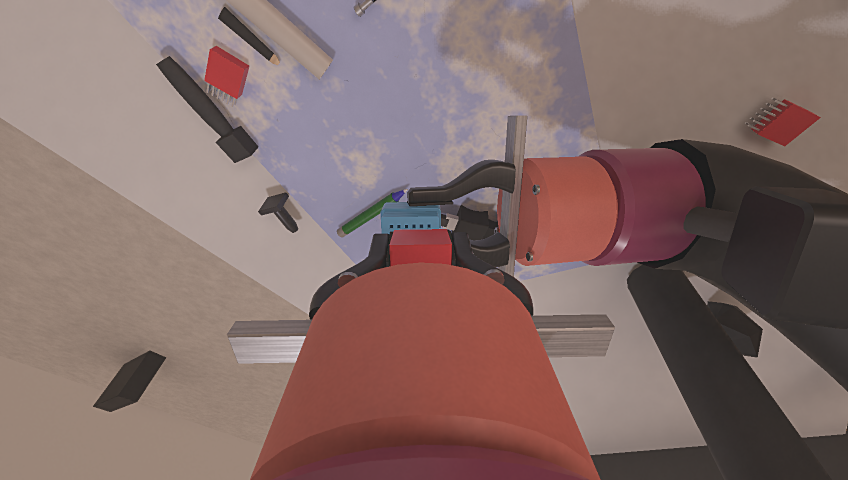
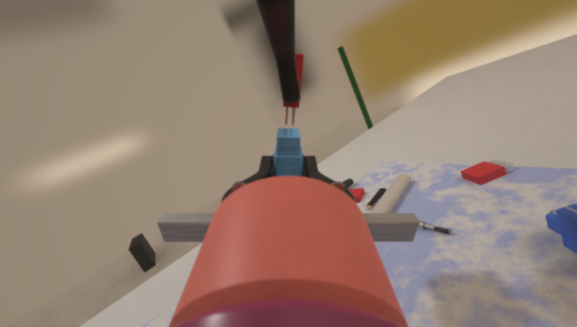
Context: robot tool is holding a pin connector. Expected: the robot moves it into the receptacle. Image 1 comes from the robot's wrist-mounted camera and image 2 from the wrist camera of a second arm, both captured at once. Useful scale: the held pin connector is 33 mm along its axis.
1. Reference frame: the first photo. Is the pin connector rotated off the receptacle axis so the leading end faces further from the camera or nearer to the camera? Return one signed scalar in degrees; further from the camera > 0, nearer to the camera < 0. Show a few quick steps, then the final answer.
If it were straight, the pin connector would be seen about 18° from end-on
It's seen about 14° from end-on
Its rear end leans 18 - 14 = 4° nearer to the camera, so its leading end points further from the camera
Final answer: +4
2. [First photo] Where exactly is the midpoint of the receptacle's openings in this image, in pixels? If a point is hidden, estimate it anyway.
[410, 230]
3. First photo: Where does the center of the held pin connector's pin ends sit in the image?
[420, 233]
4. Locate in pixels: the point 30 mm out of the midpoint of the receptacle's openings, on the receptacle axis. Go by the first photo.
[407, 253]
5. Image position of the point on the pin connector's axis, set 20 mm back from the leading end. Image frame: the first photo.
[420, 245]
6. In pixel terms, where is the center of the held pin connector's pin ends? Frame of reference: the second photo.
[289, 121]
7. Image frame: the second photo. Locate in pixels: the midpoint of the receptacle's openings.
[288, 132]
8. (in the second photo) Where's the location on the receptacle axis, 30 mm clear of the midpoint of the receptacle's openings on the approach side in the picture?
[288, 76]
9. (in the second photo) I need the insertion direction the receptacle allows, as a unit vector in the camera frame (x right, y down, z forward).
[0.00, 0.94, 0.33]
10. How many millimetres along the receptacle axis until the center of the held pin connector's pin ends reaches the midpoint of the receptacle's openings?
6.8 mm
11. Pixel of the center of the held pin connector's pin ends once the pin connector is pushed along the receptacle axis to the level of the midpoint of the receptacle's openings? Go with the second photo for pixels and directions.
[289, 134]
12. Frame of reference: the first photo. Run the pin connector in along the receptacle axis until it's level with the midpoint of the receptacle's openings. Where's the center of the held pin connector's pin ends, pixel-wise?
[420, 228]
